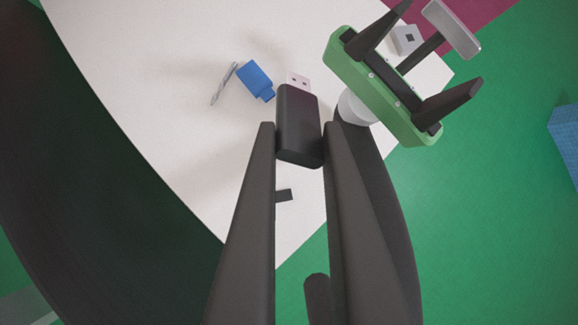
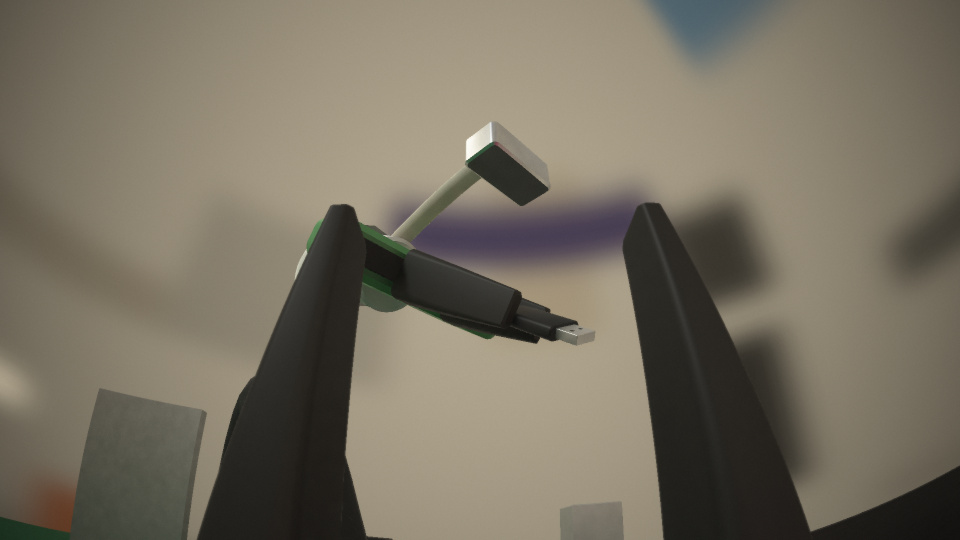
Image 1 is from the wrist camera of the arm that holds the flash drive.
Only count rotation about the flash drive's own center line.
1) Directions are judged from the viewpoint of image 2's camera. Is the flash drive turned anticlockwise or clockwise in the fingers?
Anticlockwise
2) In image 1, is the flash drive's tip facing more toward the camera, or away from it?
Away
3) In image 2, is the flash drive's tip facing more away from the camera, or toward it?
Toward
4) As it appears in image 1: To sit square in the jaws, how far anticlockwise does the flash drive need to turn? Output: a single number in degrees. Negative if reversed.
27.6
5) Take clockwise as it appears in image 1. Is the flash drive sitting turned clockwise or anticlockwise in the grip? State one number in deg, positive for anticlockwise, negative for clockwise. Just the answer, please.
-27.6
